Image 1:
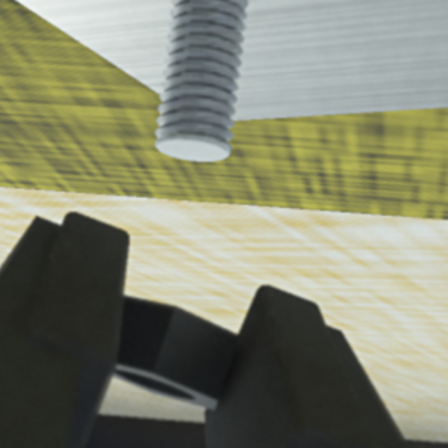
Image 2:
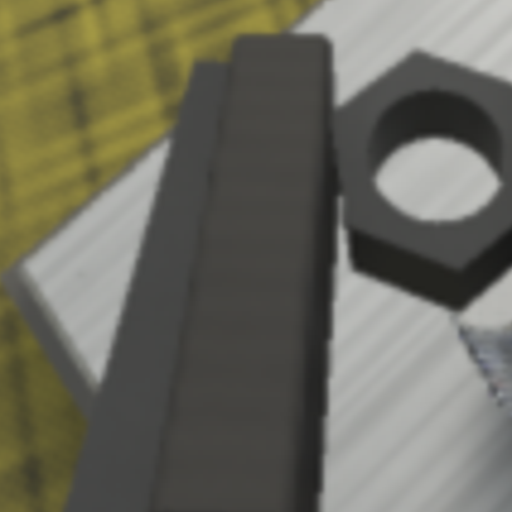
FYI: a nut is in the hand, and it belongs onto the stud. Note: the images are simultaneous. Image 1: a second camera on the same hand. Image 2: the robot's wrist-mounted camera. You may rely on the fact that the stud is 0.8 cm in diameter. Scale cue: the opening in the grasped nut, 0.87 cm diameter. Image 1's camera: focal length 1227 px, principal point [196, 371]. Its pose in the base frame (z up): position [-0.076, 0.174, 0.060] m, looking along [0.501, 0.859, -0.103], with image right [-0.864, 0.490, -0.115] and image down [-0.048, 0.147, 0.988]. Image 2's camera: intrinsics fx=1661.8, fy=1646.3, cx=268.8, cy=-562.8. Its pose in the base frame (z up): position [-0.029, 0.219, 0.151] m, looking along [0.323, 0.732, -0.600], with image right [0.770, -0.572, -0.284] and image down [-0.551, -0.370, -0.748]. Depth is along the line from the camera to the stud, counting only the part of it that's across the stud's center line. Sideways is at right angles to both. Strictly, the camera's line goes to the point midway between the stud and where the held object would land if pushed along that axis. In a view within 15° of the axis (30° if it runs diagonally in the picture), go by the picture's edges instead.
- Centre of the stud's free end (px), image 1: [192, 150]
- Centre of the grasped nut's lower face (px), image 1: [175, 319]
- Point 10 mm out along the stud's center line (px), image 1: [180, 246]
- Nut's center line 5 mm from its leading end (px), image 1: [159, 367]
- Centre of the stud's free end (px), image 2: [489, 277]
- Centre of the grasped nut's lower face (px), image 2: [437, 202]
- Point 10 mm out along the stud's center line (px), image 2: [460, 215]
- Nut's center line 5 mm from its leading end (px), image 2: [436, 166]
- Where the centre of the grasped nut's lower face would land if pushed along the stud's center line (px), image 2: [491, 315]
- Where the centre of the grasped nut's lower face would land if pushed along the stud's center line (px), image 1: [196, 143]
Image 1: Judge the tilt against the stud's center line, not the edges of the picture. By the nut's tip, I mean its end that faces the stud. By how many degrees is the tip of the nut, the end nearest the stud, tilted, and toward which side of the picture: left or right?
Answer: 12° to the right
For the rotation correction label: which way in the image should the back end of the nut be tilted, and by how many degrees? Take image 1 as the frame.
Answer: Right, 12°
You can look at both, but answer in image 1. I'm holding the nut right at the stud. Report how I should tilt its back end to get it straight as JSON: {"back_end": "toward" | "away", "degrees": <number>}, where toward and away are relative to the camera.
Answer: {"back_end": "away", "degrees": 2}
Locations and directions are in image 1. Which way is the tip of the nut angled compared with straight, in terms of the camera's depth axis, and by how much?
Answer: Away from the camera, 2°
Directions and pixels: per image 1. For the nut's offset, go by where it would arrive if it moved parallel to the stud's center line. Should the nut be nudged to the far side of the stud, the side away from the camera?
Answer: Yes
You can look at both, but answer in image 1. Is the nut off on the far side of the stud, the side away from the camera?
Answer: No
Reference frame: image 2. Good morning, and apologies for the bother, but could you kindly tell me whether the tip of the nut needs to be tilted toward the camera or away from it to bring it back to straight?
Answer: Toward
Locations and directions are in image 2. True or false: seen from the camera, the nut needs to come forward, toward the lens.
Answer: False
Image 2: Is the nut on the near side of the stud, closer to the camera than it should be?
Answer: Yes
